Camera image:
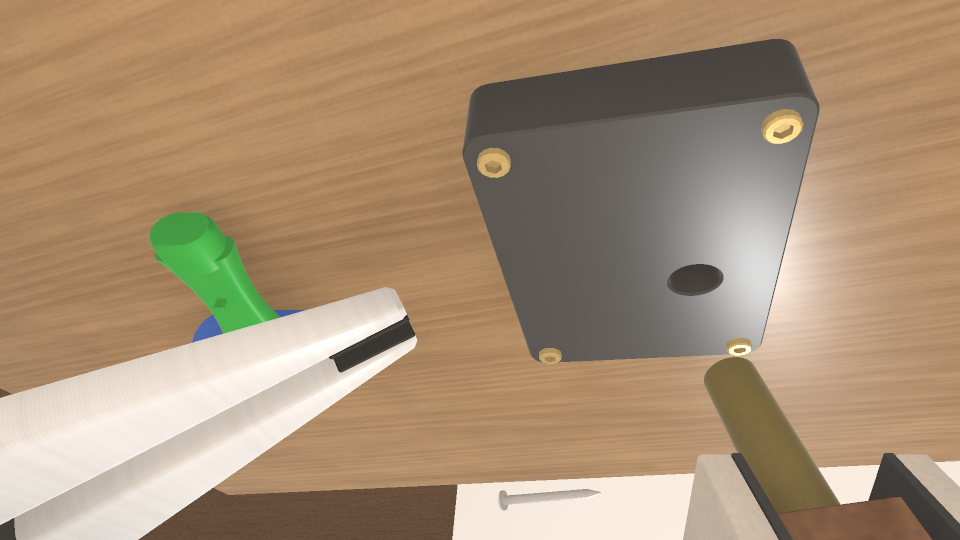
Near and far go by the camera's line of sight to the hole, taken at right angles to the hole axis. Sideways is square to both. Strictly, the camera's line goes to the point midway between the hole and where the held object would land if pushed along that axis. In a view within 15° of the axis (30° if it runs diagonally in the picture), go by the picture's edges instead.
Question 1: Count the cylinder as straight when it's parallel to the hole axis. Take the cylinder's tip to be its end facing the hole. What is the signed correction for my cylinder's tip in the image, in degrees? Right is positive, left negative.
12°
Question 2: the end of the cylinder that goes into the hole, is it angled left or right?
left
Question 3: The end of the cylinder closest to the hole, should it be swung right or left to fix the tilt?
It should be swung right.
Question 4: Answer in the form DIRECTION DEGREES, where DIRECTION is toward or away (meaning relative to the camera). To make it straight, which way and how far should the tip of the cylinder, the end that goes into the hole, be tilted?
toward 20
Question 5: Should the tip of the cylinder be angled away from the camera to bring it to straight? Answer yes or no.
no
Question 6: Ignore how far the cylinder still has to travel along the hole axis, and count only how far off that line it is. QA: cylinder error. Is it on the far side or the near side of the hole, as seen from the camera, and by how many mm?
Far side, 6.5 mm
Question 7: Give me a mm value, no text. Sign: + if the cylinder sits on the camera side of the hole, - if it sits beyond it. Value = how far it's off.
-6.5
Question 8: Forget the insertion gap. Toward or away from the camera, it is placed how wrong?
Too far away from the camera
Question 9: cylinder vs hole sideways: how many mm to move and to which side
3.4 mm, left
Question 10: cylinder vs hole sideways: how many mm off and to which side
3.4 mm, right
